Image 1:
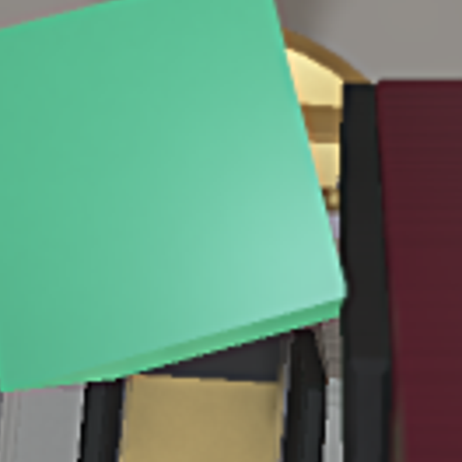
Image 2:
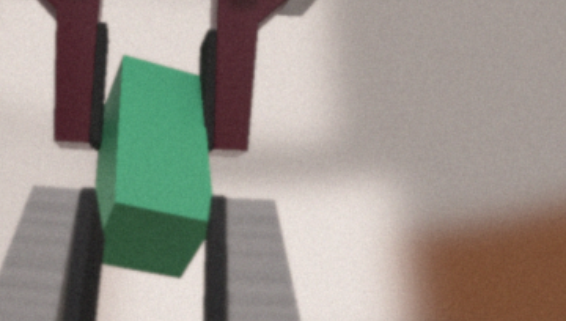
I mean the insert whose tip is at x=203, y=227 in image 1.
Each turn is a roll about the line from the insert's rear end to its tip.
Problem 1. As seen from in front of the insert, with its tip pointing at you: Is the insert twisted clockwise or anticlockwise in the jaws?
clockwise

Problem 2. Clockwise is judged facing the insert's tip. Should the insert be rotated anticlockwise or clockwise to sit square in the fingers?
anticlockwise

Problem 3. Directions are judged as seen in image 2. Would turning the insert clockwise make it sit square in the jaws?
no
